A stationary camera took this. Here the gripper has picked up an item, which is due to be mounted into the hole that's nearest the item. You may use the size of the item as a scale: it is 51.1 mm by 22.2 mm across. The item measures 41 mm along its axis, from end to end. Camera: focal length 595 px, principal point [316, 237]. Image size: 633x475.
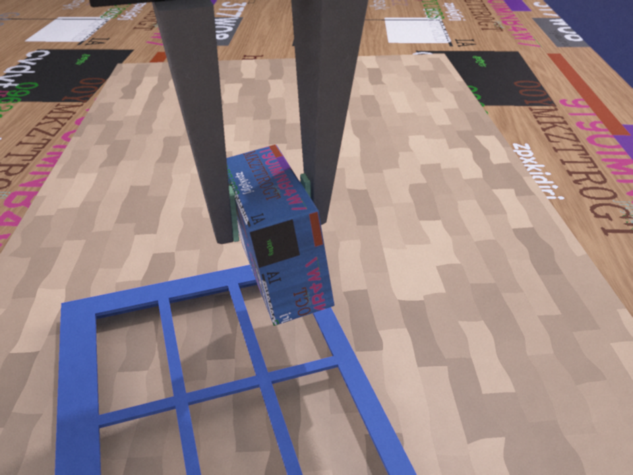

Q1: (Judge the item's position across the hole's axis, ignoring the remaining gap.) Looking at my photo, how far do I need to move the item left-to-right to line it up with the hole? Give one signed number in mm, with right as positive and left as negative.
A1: -2.1 mm
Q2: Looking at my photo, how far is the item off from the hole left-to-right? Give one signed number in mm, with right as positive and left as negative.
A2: +2.1 mm
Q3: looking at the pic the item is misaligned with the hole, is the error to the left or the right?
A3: to the right
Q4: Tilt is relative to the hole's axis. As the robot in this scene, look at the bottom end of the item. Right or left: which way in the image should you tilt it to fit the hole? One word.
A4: left
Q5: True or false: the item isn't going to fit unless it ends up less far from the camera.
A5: False
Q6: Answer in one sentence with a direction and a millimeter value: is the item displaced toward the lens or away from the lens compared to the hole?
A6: It is displaced 8.5 mm toward the lens.
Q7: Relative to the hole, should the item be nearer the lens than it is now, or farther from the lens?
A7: Farther
